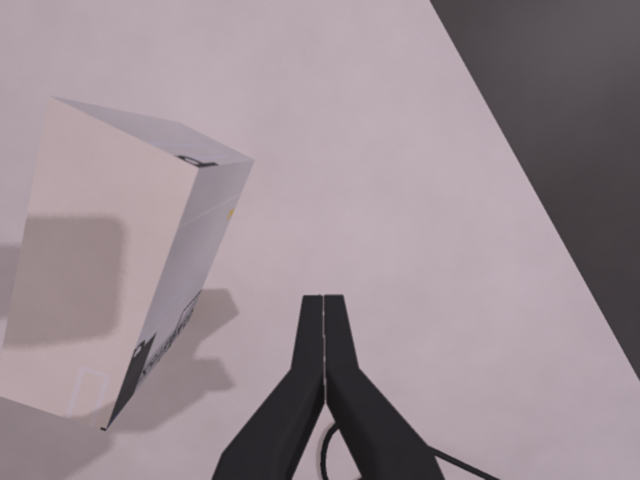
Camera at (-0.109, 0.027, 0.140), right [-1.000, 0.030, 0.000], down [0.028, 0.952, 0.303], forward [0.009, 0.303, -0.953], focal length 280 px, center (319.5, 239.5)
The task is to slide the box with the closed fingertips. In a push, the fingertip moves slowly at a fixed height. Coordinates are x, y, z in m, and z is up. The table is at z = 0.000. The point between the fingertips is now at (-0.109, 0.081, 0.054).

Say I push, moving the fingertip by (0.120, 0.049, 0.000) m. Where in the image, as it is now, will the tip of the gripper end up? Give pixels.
(32, 426)

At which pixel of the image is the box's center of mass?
(146, 256)

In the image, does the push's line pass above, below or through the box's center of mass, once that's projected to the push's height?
Below it

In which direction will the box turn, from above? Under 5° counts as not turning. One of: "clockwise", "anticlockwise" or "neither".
clockwise
